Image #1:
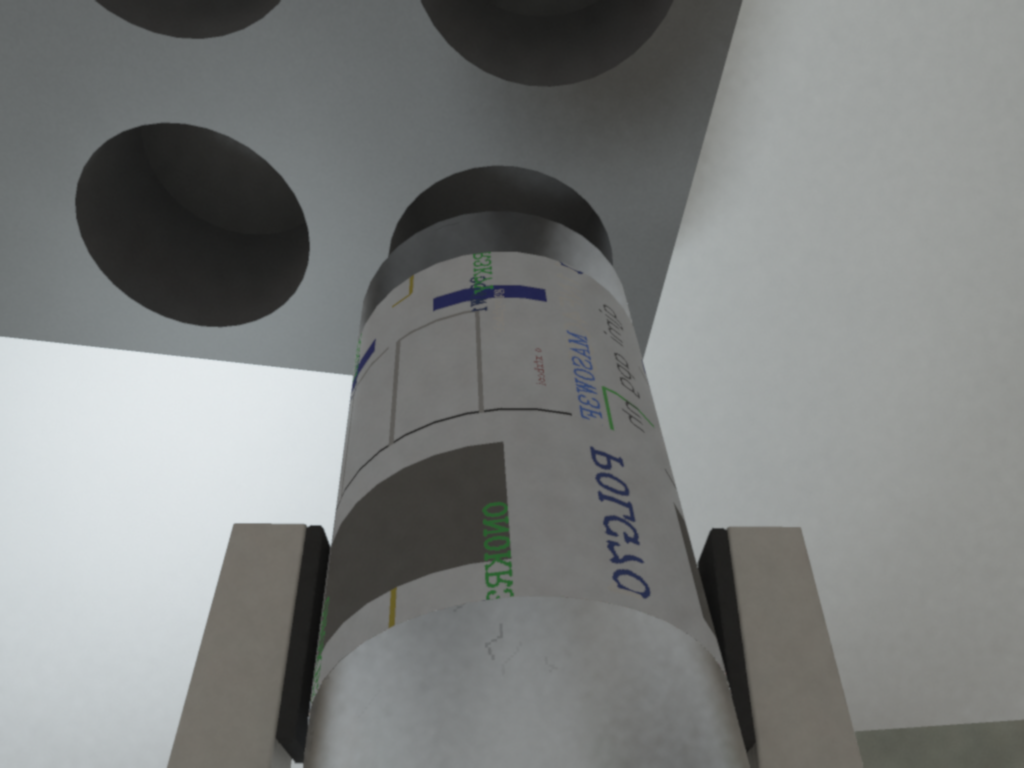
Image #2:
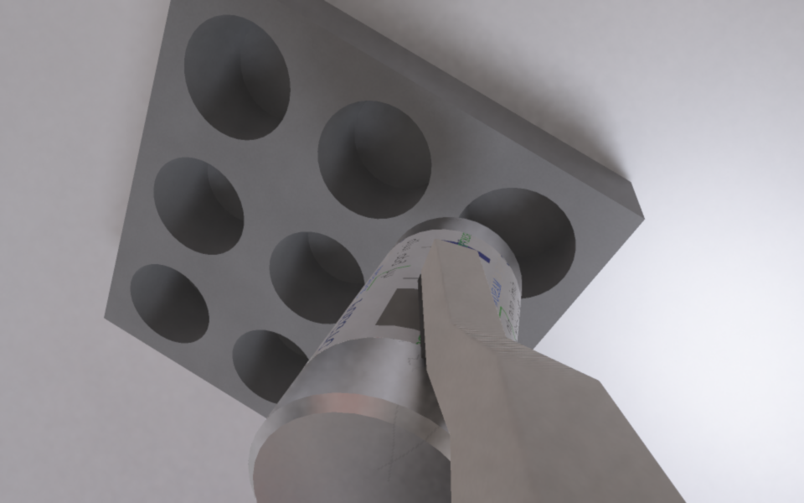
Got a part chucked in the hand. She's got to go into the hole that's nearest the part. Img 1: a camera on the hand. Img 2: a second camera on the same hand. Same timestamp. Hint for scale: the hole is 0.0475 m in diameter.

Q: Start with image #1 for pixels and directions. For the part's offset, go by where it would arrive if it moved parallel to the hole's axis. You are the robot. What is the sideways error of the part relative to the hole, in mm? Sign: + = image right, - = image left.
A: -0.7 mm
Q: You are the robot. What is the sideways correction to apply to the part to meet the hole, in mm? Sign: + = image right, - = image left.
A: +0.7 mm
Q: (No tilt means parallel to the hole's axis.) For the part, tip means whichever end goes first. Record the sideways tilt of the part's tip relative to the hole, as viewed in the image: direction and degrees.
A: Left, 4°
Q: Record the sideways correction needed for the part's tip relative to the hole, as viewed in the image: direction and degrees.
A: Right, 4°
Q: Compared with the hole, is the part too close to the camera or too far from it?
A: Too close
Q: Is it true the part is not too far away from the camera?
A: Yes
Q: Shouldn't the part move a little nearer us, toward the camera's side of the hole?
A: No
